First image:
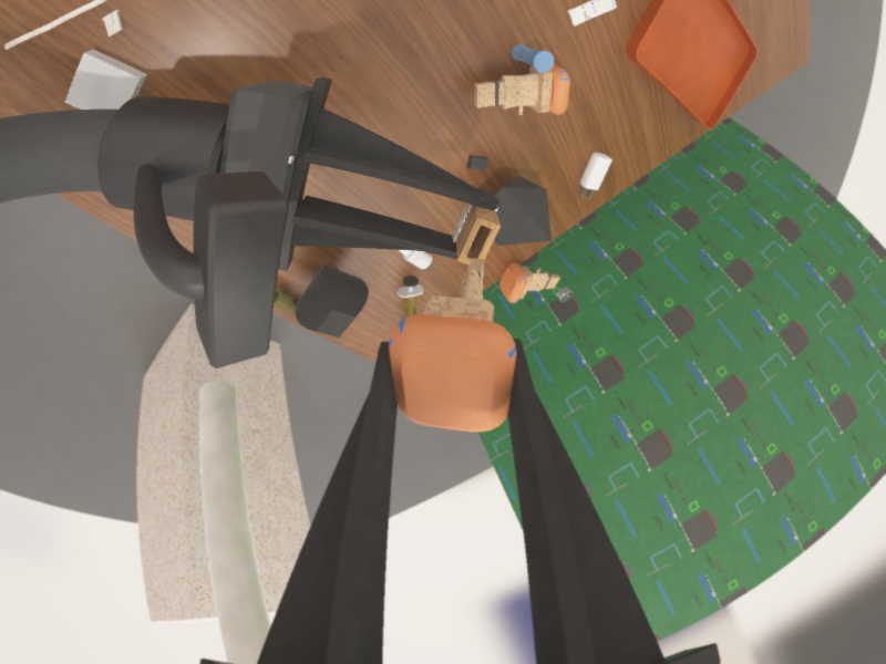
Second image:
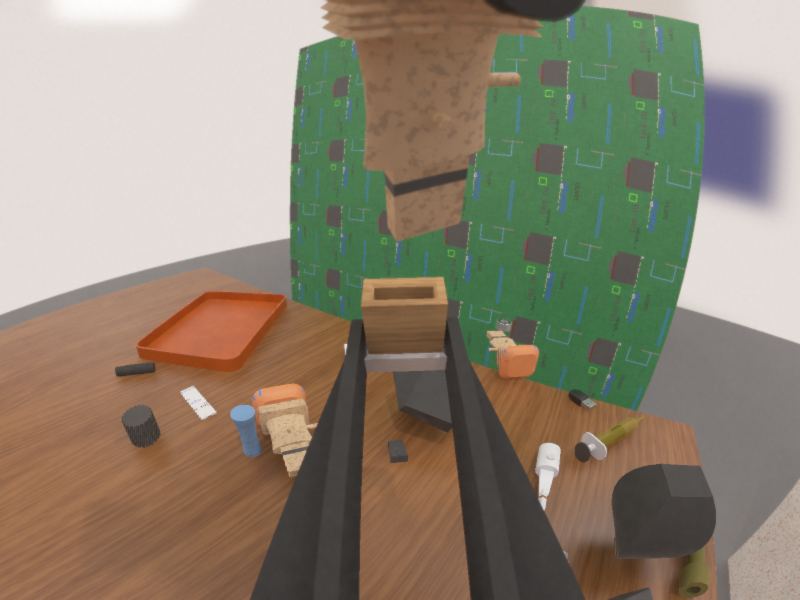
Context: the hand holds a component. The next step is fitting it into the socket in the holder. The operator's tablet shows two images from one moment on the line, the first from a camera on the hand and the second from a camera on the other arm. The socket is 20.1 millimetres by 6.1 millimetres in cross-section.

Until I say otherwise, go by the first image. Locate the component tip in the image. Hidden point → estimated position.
(477, 276)
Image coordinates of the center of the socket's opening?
(478, 243)
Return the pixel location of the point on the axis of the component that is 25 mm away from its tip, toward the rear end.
(470, 302)
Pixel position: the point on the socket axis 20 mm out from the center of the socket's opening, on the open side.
(482, 261)
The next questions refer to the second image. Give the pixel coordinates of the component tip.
(424, 226)
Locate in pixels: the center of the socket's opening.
(404, 291)
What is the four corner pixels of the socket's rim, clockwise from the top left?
(373, 285), (433, 284), (435, 296), (373, 298)
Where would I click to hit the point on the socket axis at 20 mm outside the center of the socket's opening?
(403, 239)
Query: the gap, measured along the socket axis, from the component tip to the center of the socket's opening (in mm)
25
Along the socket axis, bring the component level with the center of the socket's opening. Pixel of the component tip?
(422, 291)
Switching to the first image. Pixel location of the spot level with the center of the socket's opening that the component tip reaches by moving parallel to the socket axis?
(473, 253)
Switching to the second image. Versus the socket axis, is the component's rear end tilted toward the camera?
yes
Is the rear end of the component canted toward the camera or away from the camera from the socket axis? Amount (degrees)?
11.8° toward
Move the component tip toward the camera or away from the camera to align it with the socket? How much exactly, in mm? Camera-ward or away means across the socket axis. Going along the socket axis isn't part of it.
0 mm
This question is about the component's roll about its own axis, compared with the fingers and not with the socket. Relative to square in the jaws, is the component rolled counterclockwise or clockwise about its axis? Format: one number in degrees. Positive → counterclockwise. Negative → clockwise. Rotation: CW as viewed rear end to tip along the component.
-0.4
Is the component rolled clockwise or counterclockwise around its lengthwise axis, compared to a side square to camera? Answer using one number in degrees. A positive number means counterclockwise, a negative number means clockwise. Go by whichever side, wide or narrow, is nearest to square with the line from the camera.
27.1
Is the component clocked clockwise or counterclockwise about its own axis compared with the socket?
counterclockwise
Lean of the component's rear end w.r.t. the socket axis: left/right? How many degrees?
0.6° right
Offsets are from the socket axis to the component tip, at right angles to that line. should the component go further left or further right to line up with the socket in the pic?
further left
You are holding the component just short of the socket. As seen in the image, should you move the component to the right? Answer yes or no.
No
